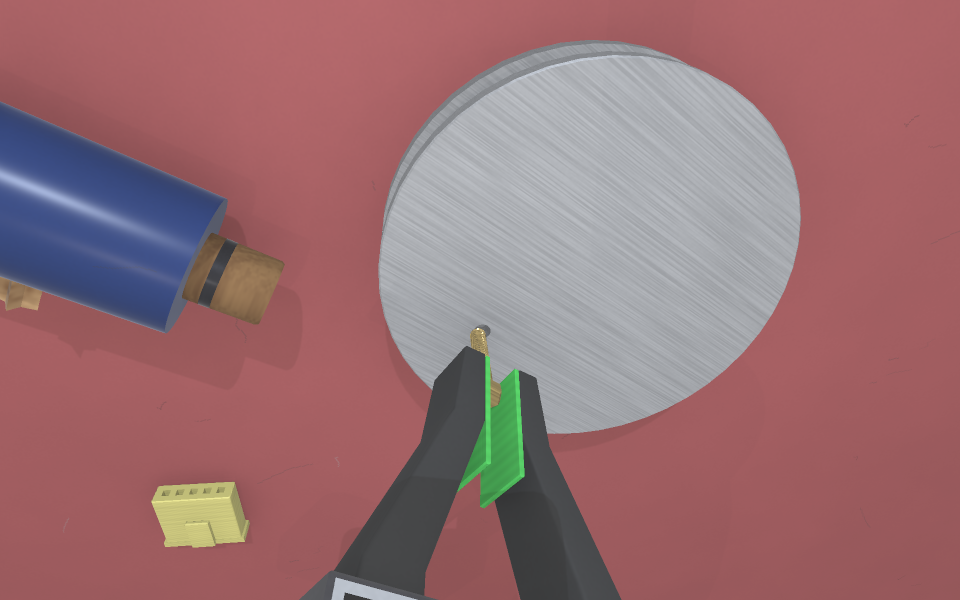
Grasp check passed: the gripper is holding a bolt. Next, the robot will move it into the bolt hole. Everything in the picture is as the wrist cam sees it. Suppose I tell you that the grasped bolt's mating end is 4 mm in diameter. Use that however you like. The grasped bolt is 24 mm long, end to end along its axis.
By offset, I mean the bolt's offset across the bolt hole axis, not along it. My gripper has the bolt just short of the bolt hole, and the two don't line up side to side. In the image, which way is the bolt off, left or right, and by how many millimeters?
Left, 1.2 mm
